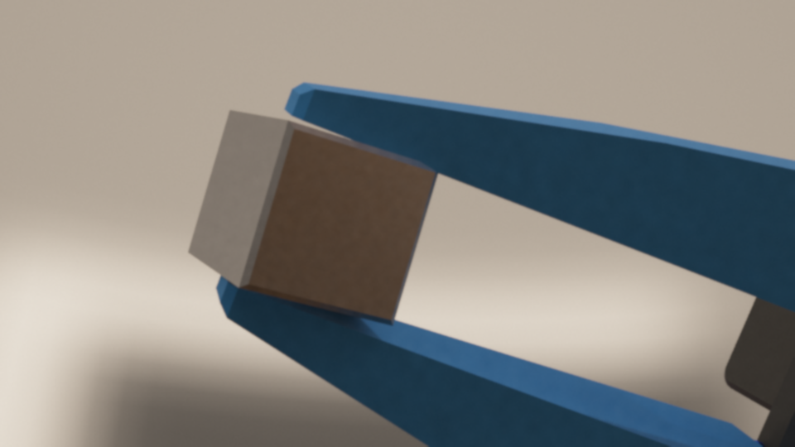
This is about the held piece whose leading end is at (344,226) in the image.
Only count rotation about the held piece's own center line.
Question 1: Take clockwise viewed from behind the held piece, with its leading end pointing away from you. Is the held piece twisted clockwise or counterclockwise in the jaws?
Clockwise
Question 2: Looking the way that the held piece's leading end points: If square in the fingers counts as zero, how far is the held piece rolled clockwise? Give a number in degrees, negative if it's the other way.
+3
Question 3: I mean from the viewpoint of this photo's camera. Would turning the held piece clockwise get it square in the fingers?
Yes
